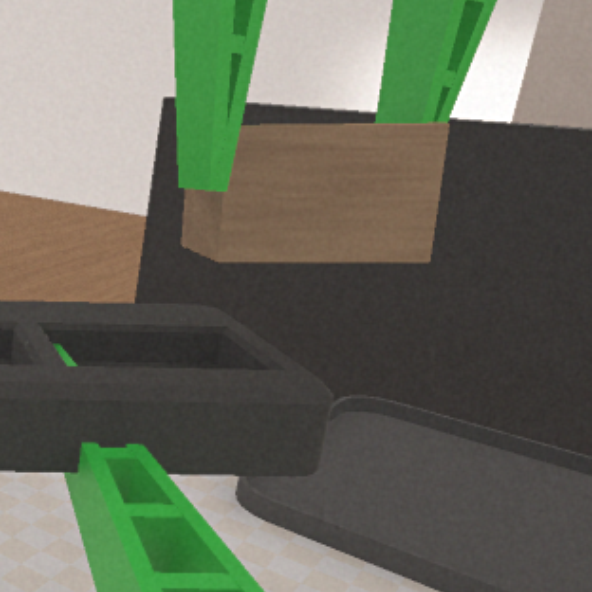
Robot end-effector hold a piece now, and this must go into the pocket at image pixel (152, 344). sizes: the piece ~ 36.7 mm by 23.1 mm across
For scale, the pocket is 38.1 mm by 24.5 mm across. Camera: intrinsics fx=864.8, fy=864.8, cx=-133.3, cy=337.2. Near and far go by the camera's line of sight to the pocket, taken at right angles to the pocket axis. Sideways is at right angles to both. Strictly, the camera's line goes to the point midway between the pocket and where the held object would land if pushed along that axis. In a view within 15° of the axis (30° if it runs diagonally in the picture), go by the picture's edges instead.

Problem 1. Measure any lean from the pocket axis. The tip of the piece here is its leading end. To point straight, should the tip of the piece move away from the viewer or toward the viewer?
away
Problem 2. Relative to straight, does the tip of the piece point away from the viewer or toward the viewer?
toward
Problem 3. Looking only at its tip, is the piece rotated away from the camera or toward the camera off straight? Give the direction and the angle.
Toward the camera, 3.3°
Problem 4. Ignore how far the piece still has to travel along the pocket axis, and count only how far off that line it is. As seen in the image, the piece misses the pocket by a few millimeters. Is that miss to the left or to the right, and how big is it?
To the right, 23 mm
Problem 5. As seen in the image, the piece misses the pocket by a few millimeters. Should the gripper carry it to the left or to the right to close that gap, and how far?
To the left, 23 mm
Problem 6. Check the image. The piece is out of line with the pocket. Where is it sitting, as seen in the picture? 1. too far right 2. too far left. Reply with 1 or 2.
1
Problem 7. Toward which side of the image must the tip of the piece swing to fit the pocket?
Left
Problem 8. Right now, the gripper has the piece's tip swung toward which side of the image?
Right
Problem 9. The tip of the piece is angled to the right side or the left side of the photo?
It is angled to the right side.
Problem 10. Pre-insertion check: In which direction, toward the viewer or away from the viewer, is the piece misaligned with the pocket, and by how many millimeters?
Away from the viewer, 11 mm
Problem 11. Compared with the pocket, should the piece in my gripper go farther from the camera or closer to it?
It should go closer to the camera.
